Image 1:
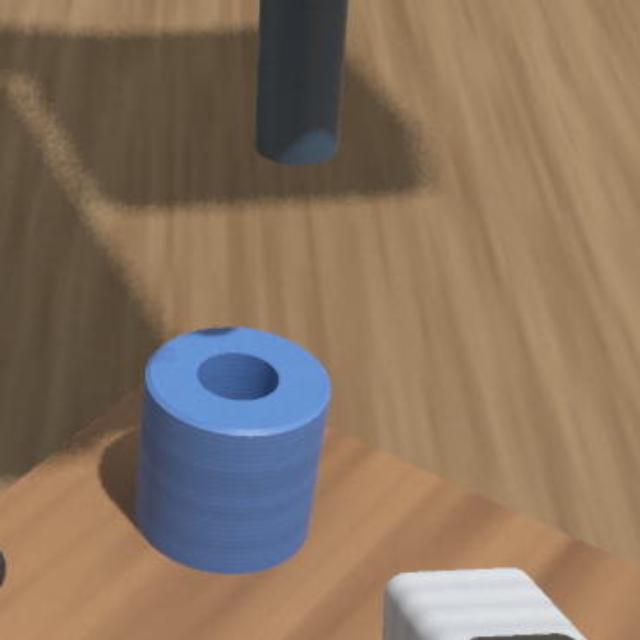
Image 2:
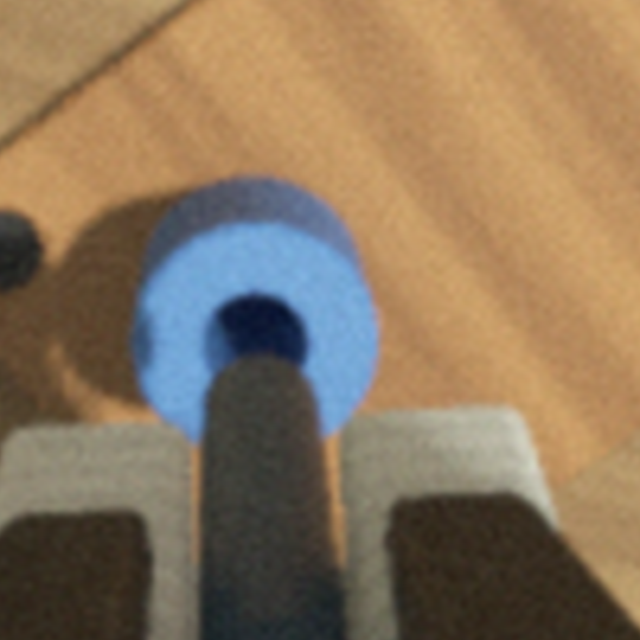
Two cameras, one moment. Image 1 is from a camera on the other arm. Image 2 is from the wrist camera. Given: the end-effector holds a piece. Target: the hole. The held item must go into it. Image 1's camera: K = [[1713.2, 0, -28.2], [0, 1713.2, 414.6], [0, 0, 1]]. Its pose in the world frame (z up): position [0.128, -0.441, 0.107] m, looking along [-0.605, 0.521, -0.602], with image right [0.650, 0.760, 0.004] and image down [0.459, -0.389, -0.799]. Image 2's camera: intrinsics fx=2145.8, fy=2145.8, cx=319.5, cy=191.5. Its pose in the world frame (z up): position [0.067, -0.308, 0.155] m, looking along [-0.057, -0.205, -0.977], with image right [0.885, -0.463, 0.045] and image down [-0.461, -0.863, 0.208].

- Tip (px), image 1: [296, 144]
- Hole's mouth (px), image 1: [238, 376]
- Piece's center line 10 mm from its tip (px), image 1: [302, 29]
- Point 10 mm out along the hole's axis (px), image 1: [249, 279]
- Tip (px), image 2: [260, 411]
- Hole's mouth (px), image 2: [255, 344]
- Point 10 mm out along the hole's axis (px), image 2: [257, 390]
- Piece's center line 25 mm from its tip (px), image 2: [272, 628]
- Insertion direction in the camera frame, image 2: [-0.04, -0.21, 0.98]
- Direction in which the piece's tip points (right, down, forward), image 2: [-0.05, -0.28, 0.96]
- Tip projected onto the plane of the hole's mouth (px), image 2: [254, 305]
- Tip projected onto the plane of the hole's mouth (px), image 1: [266, 372]
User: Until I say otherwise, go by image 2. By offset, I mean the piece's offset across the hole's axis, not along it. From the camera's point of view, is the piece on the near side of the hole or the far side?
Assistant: The near side.
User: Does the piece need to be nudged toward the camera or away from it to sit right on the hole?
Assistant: Away from it
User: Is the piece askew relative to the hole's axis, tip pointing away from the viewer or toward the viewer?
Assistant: Toward
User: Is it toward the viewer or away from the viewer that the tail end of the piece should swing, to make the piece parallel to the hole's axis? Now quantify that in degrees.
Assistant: Toward, 5°
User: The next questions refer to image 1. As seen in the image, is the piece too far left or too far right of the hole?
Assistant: Too far right
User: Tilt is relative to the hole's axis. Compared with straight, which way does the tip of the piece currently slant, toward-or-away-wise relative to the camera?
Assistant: Away from the camera
